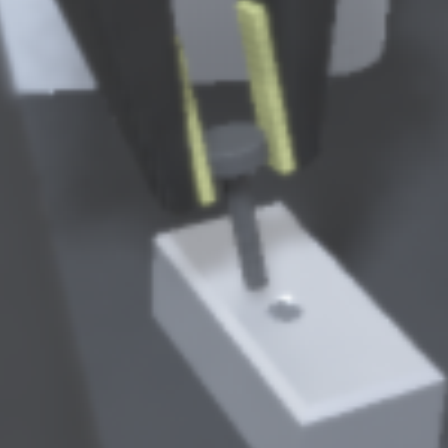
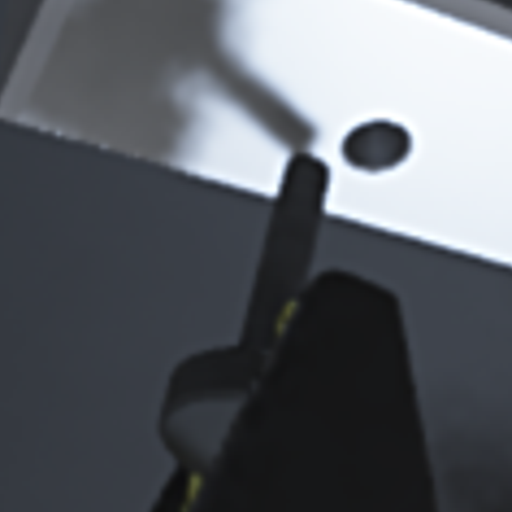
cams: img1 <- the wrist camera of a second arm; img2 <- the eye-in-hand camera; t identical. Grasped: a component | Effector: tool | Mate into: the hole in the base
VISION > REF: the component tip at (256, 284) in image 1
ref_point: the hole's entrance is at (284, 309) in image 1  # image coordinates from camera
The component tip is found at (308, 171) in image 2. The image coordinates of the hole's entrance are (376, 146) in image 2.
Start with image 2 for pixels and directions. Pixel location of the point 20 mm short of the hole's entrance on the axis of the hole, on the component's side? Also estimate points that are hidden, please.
(404, 332)
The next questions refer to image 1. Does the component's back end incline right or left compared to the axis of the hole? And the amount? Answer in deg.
Left, 12°
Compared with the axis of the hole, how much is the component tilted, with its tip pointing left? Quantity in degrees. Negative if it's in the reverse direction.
-12
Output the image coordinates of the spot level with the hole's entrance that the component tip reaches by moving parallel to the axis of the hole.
(256, 296)
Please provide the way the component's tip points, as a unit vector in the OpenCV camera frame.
[0.18, 0.91, 0.37]
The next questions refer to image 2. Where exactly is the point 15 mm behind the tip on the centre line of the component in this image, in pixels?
(274, 311)
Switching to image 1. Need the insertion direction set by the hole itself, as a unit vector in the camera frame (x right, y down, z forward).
[-0.02, 0.86, 0.50]
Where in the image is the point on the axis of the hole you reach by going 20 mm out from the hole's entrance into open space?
(289, 211)
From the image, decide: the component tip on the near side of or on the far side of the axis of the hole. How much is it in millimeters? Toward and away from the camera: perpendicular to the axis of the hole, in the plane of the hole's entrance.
Far side, 3 mm
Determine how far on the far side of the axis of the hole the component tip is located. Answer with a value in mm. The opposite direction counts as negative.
3
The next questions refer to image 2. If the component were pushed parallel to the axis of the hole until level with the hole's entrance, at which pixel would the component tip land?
(306, 150)
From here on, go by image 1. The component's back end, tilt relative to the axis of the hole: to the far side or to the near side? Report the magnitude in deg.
Far side, 7°
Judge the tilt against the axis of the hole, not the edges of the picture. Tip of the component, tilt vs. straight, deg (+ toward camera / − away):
7°
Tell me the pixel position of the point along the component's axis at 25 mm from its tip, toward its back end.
(230, 152)
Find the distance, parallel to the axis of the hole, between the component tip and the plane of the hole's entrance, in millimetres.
2 mm
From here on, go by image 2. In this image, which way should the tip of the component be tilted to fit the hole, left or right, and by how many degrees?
Left, 14 degrees
